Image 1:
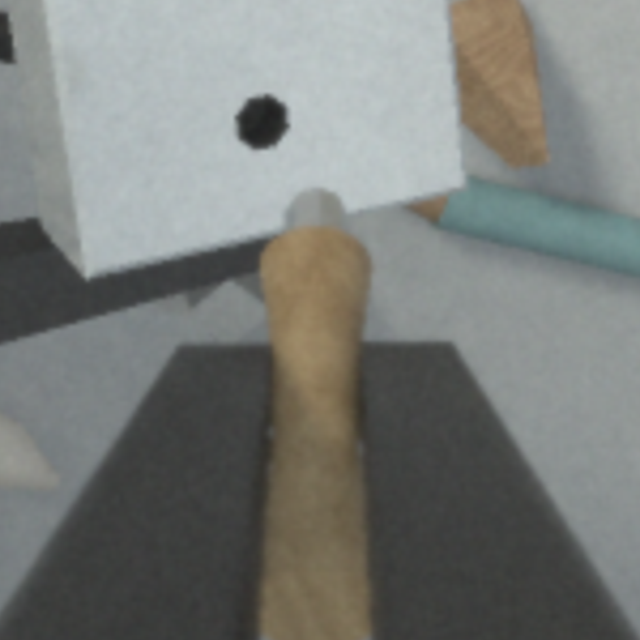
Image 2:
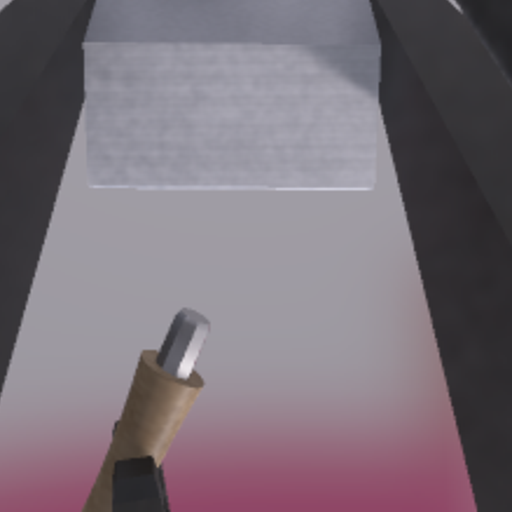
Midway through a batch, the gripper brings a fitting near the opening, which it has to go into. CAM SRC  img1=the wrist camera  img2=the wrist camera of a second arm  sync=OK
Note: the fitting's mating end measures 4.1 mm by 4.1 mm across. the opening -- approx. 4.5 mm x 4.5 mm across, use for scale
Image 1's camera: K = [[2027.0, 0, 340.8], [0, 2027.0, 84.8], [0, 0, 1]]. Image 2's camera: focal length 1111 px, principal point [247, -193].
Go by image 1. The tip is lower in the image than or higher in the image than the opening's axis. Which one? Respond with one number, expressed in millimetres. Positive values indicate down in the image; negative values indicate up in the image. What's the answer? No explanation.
0.4

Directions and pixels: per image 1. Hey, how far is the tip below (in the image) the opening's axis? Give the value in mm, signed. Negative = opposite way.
0.4

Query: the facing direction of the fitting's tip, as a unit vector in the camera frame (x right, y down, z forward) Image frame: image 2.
[0.42, -0.90, 0.15]

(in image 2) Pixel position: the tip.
[195, 315]

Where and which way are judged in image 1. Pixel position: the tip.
[316, 206]

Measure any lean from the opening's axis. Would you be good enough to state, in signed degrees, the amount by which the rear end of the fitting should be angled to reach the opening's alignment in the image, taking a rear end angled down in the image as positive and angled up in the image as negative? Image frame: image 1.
-26.7°

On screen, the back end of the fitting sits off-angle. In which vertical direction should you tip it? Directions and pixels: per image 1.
Up

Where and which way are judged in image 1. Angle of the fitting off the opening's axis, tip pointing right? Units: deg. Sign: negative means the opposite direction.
18.5

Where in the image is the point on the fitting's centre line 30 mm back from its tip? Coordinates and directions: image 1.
[316, 555]

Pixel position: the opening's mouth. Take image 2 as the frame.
[196, 108]

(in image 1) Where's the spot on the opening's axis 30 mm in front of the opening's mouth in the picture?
[408, 219]

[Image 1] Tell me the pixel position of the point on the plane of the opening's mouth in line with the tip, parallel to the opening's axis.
[212, 131]

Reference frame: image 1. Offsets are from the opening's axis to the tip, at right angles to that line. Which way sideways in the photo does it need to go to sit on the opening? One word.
right

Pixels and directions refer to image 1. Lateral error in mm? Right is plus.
-4.3 mm

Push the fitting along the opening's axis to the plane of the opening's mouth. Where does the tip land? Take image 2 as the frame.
[195, 128]

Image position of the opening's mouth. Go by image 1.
[262, 122]

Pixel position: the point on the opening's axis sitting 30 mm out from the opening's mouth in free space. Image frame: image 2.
[196, 336]

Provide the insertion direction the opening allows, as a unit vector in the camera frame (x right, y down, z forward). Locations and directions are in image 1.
[-0.37, -0.20, 0.91]

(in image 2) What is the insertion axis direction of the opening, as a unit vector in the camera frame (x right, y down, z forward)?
[0.01, -0.97, -0.25]

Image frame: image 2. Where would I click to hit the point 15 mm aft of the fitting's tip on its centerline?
[138, 446]
